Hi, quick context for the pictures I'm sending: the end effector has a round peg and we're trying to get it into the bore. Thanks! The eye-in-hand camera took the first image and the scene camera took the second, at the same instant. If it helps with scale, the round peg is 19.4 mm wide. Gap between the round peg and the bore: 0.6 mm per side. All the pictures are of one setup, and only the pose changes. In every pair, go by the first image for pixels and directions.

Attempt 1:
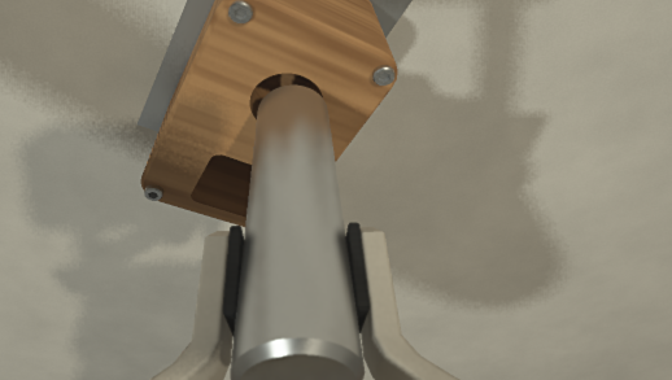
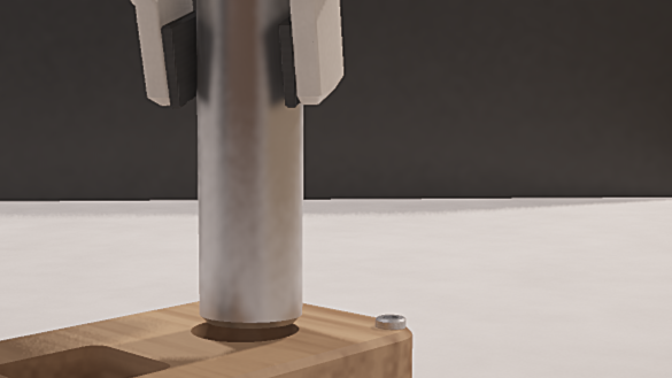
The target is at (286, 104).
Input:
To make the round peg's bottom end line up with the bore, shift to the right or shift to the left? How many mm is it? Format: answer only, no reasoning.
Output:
1.7 mm left

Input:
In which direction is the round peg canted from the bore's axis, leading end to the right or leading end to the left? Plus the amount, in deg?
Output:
0 degrees

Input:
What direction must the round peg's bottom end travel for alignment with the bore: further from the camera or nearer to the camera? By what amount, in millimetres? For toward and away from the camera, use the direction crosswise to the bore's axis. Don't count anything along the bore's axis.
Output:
1.2 mm nearer

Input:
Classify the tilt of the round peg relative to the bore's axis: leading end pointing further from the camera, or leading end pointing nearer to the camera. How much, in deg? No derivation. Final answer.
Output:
3 degrees further

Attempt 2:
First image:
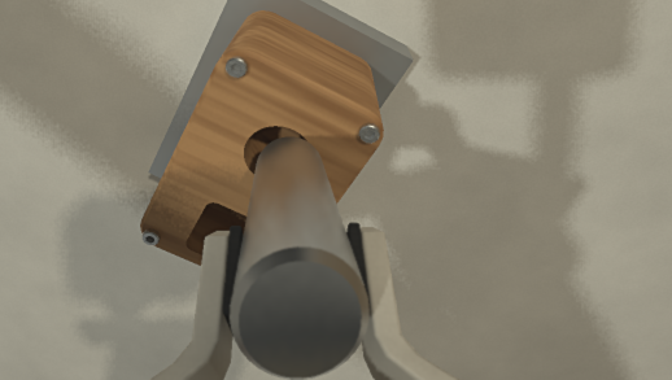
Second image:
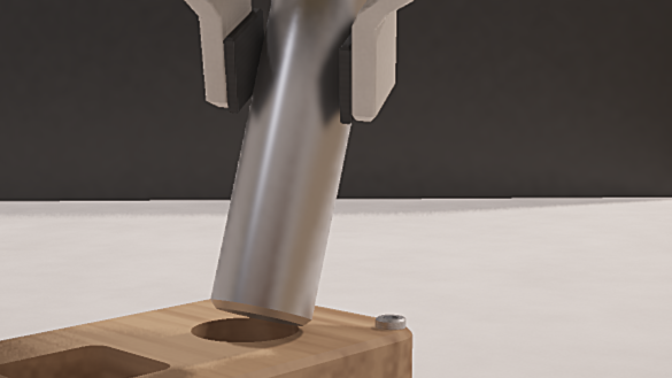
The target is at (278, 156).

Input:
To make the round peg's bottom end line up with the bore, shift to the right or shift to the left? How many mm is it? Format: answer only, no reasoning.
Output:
3.9 mm left

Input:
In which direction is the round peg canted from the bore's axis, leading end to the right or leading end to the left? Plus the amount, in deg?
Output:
3 degrees left

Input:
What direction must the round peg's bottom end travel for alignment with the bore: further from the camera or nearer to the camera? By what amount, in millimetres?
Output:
1.3 mm nearer

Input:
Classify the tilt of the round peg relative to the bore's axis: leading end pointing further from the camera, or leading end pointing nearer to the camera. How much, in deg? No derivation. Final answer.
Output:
20 degrees further

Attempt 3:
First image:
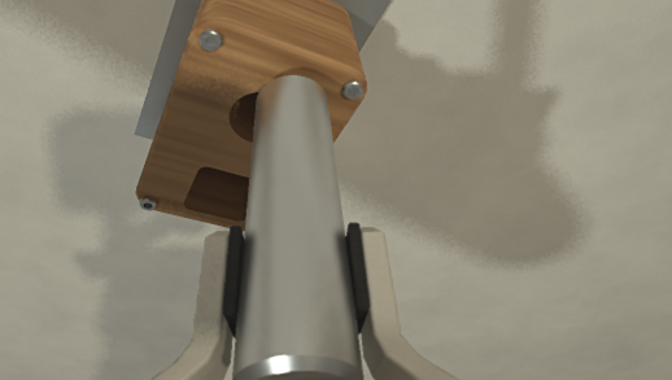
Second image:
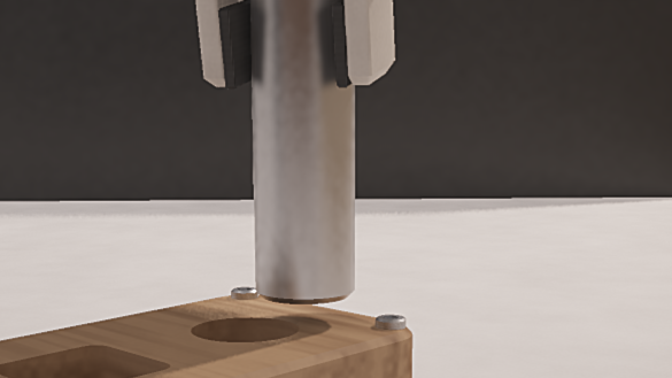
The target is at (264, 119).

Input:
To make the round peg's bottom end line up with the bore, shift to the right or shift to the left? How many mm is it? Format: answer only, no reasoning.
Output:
7.8 mm left

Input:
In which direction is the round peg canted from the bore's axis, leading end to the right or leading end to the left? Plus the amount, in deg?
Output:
0 degrees

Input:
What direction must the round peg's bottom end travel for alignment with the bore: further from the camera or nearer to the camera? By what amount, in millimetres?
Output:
11.0 mm further

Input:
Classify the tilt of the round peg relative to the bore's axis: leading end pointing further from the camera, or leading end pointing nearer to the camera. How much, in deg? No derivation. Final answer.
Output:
0 degrees
